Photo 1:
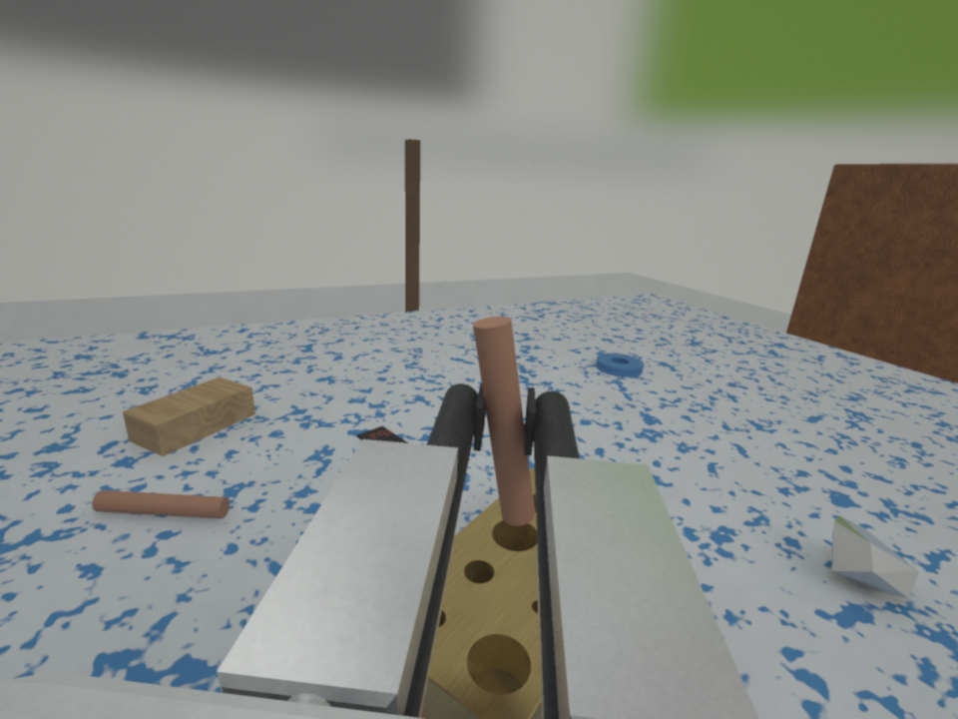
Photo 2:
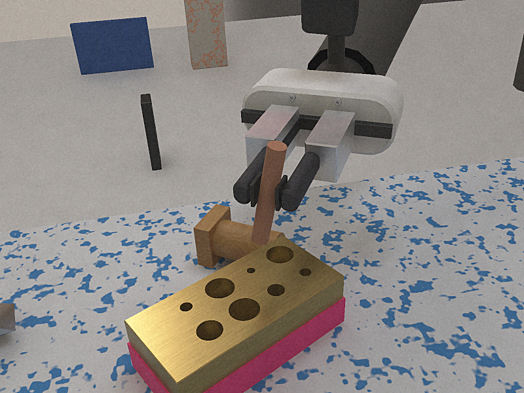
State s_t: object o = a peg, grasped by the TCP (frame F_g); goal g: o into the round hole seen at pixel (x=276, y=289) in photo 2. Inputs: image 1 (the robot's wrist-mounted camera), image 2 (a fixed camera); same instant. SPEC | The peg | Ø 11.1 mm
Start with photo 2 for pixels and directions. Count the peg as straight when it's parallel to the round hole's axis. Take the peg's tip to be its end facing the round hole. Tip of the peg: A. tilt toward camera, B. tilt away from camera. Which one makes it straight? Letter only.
A
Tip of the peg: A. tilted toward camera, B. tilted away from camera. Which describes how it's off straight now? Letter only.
B
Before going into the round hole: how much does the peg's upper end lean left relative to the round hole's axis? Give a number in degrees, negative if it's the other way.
-10
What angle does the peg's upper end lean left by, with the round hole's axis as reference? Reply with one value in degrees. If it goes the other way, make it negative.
-10
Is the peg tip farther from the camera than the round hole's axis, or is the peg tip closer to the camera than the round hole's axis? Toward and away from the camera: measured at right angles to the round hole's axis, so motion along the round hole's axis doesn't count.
Farther
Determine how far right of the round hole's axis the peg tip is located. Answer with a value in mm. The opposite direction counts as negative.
-8.7
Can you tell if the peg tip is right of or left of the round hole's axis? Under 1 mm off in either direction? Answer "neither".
Left
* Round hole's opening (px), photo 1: x=479, y=571
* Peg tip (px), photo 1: x=518, y=514
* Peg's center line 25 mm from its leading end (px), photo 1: x=509, y=449
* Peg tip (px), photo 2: x=259, y=239
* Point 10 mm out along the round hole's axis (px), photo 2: x=275, y=277
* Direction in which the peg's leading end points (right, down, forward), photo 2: [-0.14, 0.81, 0.57]
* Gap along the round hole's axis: 32.6 mm
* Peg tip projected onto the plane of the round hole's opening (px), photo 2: x=262, y=279
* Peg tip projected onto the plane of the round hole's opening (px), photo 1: x=511, y=590
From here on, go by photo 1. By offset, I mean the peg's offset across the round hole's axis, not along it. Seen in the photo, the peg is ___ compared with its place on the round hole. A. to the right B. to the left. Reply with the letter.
A
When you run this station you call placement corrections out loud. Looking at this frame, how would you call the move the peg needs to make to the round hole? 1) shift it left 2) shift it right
1
